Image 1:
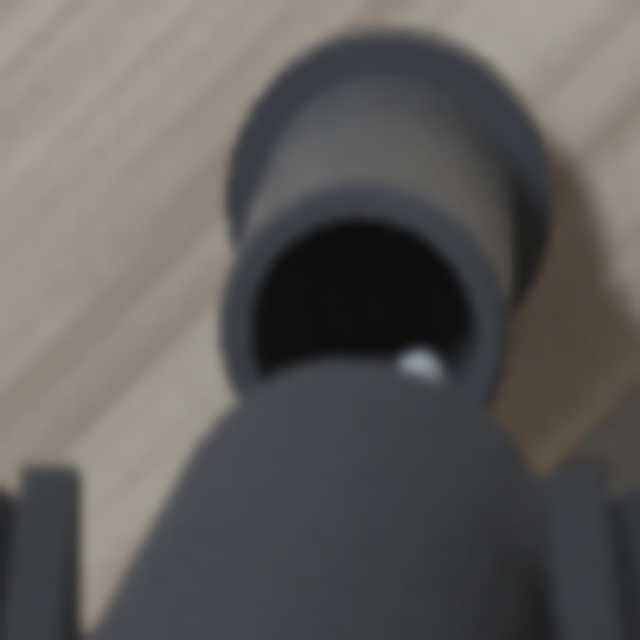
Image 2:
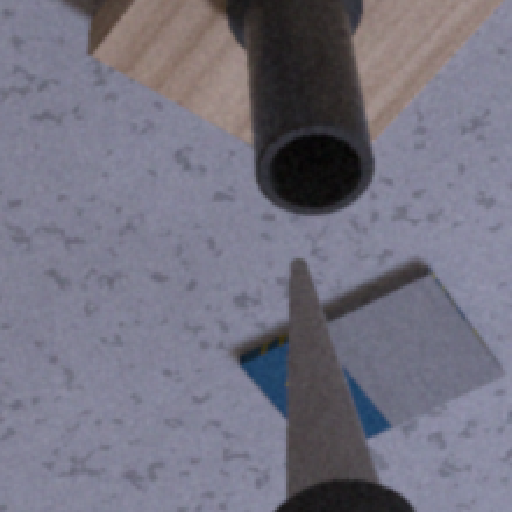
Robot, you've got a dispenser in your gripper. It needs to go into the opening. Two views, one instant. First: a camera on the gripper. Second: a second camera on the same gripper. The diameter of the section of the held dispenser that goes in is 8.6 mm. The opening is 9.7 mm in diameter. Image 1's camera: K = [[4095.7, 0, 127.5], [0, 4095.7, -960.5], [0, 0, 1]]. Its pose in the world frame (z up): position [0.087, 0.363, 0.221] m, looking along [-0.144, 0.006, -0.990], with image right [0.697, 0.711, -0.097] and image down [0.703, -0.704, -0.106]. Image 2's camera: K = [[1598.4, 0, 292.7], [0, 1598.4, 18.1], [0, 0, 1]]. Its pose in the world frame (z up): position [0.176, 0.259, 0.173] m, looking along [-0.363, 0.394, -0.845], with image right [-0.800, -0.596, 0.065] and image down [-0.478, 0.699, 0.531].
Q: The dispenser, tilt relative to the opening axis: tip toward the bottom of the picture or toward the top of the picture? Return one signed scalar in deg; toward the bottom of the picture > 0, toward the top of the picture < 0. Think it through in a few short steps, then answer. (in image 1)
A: Tip at (420, 377)
30 mm back along its center line: (363, 555)
If it were straight, that would be at (395, 583)
The difference has a component of 26.5 px toward the top of the picture
At about 32.62 px/mm, that's 26.5 / 32.62 = 0.8 mm
Its back end leans asin(0.8 / 30) = 2° that way, so its tip points toward the bottom of the picture
Final answer: 2
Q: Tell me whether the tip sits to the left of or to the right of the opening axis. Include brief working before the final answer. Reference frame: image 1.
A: Tip at (420, 377), opening at (362, 333)
Gap along the axis ≈ 12.7 mm
Pushed straight in, it lands at (428, 312)
Its miss has a component of 66.5 px to the right
Scale that way ≈ 23.84 px/mm
Offset = 66.5 / 23.84 = 2.8 mm
Final answer: right
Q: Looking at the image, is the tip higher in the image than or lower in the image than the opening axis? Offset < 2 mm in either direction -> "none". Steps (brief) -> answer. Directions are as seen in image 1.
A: Tip at (420, 377), opening at (362, 333)
Gap along the axis ≈ 12.7 mm
Pushed straight in, it lands at (428, 312)
Its miss has a component of 22.4 px toward the top of the picture
Scale that way ≈ 24.46 px/mm
Offset = 22.4 / 24.46 = 0.9 mm
Final answer: none
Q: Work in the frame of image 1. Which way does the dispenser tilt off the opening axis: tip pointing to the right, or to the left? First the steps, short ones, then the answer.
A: Tip at (420, 377)
30 mm back along its center line: (363, 555)
If it were straight, that would be at (395, 583)
The difference has a component of 31.9 px to the left
At about 31.59 px/mm, that's 31.9 / 31.59 = 1.0 mm
Its back end leans asin(1.0 / 30) = 2° that way, so its tip points to the right
Final answer: right
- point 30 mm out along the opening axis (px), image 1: (327, 511)
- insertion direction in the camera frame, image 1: [0.10, 0.11, 0.99]
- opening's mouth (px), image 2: (315, 171)
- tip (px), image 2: (298, 265)
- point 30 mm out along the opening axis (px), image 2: (342, 384)
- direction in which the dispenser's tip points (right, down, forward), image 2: [-0.10, -0.55, 0.83]
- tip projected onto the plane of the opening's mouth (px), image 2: (289, 183)
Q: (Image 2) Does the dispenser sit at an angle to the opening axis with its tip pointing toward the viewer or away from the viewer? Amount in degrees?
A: 1 deg toward
